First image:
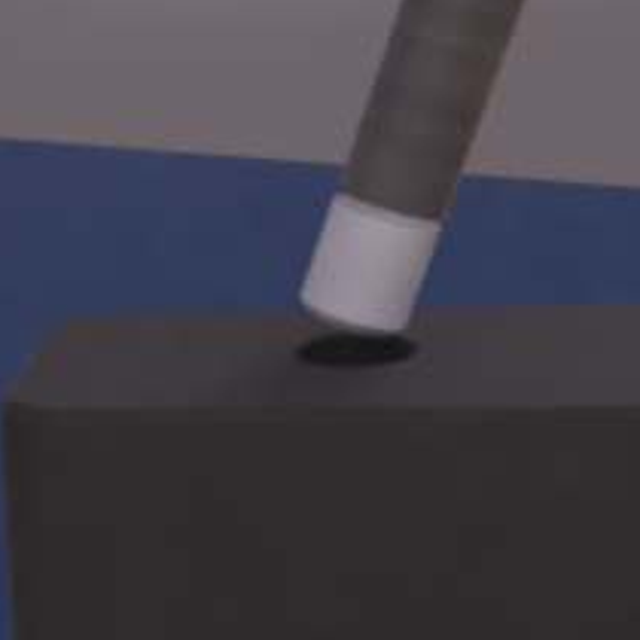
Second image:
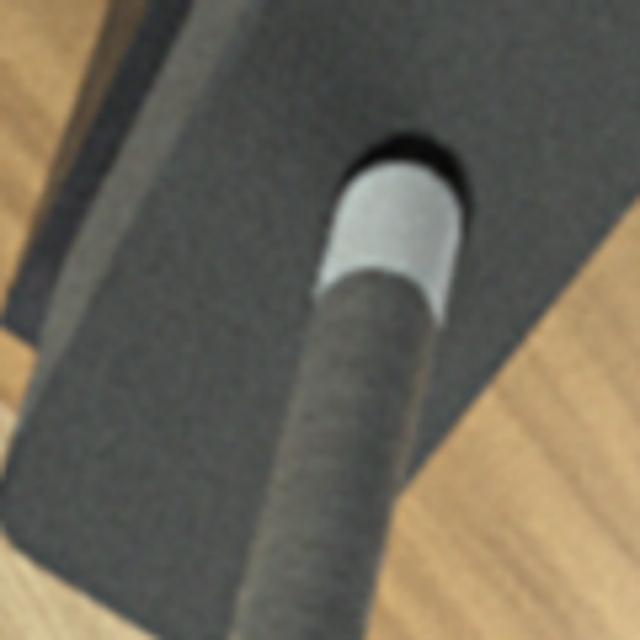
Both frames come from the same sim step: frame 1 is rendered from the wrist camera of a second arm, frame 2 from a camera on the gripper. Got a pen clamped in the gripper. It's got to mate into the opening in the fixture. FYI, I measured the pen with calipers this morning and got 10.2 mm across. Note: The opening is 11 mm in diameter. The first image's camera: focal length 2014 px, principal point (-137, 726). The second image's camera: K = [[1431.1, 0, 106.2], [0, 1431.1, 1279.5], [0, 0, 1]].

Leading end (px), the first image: (349, 320)
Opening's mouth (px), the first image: (354, 349)
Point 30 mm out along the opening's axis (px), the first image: (361, 20)
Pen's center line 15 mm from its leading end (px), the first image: (404, 164)
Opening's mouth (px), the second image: (402, 213)
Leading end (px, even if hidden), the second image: (399, 218)
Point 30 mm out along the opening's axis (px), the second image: (392, 395)
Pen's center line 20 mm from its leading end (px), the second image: (353, 409)
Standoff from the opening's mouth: 3.0 mm
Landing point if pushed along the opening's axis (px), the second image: (400, 202)
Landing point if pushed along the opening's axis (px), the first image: (348, 351)
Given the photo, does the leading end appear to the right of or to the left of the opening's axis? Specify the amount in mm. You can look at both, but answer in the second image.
0.2 mm left
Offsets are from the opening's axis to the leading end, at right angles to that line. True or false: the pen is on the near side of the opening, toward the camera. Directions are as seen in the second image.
True
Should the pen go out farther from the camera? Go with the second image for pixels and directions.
Yes
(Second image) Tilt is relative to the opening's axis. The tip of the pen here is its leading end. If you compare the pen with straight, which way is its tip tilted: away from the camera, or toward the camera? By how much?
Toward the camera, 17 degrees
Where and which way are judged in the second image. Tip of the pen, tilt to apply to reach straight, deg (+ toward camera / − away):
-17°
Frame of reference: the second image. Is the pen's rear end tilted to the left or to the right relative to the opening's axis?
Left
